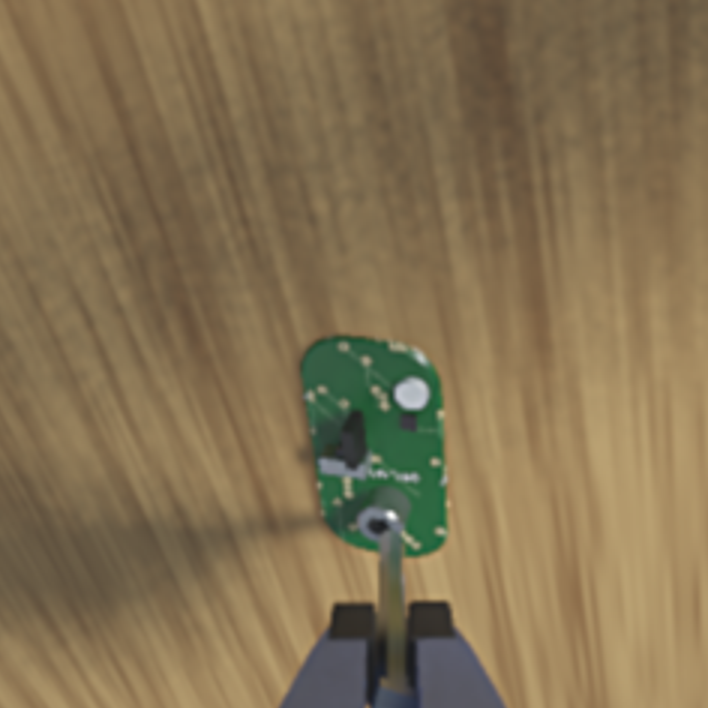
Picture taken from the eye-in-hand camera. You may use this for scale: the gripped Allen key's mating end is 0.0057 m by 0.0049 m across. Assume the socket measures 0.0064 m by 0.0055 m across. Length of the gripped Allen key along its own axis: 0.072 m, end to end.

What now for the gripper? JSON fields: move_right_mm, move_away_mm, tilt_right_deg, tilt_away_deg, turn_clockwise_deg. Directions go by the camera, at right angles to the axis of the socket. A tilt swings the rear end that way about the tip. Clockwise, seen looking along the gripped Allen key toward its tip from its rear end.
{"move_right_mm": -3.7, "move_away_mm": 1.5, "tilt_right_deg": -7, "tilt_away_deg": 30, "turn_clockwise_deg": -21}
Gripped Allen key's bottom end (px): x=391, y=540
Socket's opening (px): x=379, y=527
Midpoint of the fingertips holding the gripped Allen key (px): x=391, y=632
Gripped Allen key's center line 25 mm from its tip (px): x=391, y=585
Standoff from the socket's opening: 4 mm
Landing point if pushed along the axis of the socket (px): x=395, y=528
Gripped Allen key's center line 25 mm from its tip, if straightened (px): x=358, y=629
